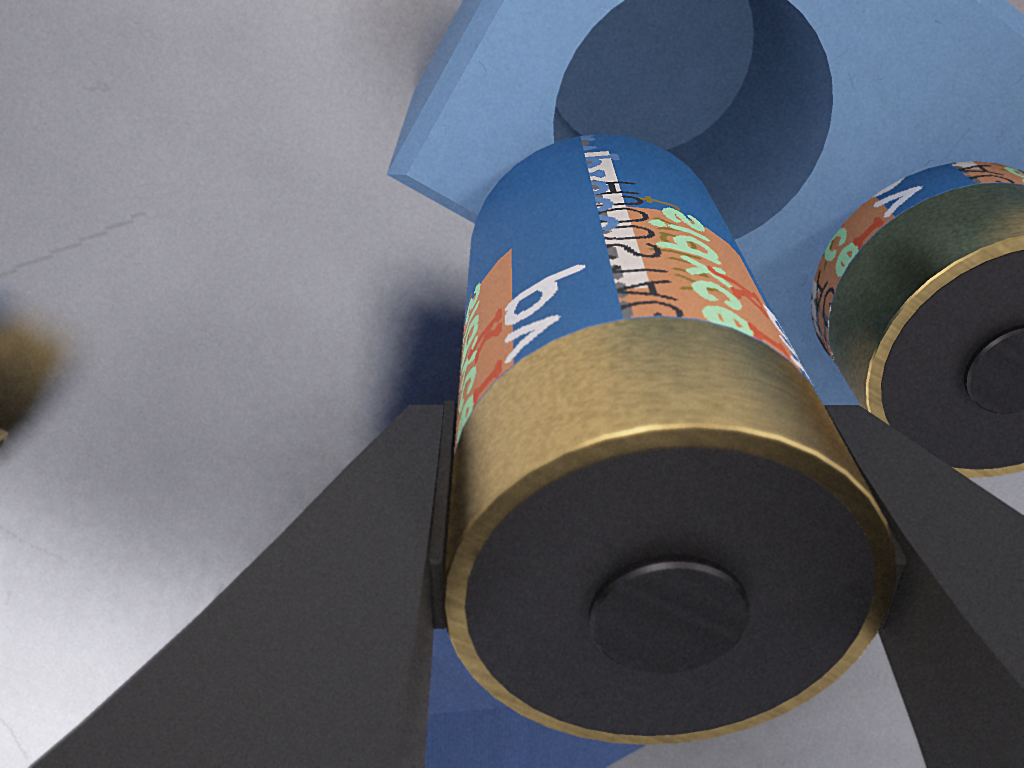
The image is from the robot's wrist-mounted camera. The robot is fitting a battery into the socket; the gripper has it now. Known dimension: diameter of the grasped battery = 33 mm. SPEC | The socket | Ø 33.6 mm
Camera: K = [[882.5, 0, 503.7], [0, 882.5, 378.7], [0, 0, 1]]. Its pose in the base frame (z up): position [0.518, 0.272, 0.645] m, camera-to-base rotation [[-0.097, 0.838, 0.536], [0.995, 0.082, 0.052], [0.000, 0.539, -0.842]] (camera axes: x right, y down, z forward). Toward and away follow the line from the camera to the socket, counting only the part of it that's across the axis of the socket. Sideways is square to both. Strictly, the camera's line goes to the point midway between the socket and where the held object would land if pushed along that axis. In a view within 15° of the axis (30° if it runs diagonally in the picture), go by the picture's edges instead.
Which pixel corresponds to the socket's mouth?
(691, 124)

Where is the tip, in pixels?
(595, 257)

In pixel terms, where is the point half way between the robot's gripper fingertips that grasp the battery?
(629, 431)

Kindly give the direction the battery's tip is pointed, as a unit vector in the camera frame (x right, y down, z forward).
[0.00, -0.54, 0.84]

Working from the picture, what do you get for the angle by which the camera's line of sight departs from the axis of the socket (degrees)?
20 degrees

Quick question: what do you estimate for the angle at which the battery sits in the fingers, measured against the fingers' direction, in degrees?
0 degrees

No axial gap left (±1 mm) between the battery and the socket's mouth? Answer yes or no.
Yes

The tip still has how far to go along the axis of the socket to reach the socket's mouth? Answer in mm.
0.2 mm

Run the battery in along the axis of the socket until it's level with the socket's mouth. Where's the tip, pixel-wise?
(594, 257)

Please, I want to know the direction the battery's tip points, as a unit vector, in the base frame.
[0.00, 0.00, -1.00]

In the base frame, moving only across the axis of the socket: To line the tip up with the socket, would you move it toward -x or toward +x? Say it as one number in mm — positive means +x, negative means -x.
-18.5

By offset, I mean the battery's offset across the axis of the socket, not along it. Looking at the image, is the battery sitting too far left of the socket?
Yes

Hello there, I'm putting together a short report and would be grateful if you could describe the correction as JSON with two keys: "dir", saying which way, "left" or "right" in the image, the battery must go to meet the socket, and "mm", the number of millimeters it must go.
{"dir": "right", "mm": 16.8}

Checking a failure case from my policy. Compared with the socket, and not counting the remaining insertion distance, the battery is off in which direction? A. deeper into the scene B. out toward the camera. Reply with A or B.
A

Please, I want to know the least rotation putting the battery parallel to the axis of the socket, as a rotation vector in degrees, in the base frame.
[0, 0, 0]

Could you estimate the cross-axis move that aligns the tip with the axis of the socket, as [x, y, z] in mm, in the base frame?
[-18.5, 9.0, 0.0]
